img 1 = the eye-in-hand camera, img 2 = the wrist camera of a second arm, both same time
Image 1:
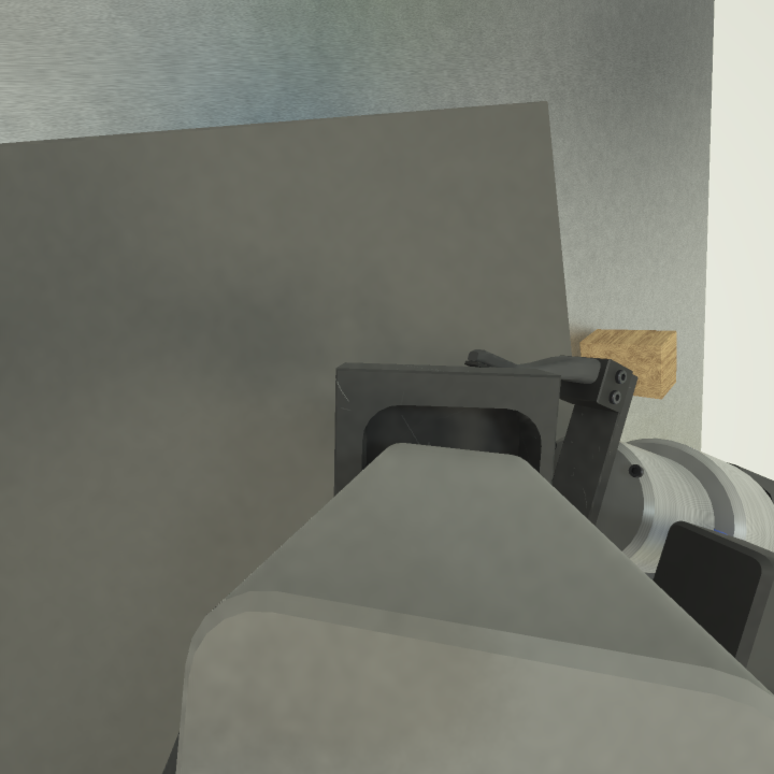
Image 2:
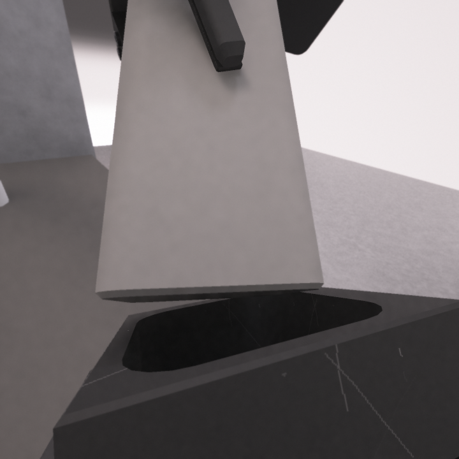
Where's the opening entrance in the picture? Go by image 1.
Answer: (448, 493)
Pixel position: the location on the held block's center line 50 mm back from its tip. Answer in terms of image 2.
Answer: (204, 127)
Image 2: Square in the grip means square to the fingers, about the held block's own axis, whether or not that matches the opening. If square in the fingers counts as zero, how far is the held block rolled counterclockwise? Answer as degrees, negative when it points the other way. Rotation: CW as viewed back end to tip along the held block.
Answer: -3
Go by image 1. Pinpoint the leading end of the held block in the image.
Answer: (449, 525)
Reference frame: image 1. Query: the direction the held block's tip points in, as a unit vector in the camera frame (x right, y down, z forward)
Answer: [0.16, 0.01, 0.99]
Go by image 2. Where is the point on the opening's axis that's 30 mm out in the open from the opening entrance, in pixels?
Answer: (221, 196)
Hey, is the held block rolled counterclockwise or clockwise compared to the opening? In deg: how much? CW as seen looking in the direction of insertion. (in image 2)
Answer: Clockwise, 3°
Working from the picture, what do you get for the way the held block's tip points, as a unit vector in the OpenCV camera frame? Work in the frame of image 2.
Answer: [0.05, 0.95, -0.30]
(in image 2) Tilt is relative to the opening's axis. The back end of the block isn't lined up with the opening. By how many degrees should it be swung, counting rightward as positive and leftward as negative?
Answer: -6°
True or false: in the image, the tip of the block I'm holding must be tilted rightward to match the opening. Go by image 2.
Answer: True
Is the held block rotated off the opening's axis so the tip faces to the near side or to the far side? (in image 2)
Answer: Near side
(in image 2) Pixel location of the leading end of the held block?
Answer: (208, 297)
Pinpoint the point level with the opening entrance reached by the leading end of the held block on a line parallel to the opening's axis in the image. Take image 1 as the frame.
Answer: (447, 516)
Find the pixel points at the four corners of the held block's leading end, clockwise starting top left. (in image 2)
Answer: (91, 298), (332, 287), (258, 296), (132, 303)
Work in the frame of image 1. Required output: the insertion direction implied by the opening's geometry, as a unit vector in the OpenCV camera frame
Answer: [0.03, -0.13, 0.99]
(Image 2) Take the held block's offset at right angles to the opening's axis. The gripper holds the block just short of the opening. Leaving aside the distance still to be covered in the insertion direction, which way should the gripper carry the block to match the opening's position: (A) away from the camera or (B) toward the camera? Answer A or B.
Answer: A
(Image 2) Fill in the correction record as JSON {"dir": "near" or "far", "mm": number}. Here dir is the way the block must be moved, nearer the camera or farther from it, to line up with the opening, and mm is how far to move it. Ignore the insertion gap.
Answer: {"dir": "far", "mm": 1.6}
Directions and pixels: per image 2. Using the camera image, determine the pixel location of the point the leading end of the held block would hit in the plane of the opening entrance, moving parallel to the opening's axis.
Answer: (211, 318)
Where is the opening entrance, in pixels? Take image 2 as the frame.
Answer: (238, 313)
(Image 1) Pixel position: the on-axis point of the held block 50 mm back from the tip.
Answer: (449, 634)
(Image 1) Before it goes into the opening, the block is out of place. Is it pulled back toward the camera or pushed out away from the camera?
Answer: Pushed out
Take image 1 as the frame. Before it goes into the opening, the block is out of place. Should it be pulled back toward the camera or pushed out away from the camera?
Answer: Pulled back
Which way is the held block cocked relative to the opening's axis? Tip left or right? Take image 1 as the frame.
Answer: Right
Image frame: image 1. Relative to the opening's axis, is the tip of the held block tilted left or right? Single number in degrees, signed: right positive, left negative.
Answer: 5
